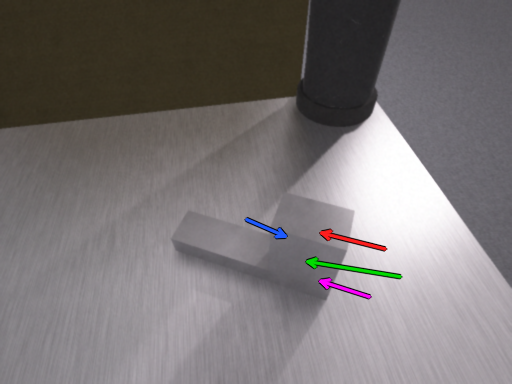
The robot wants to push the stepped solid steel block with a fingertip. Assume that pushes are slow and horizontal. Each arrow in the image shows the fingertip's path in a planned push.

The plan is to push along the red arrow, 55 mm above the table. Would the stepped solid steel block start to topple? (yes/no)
no

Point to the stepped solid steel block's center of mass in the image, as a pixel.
(278, 247)
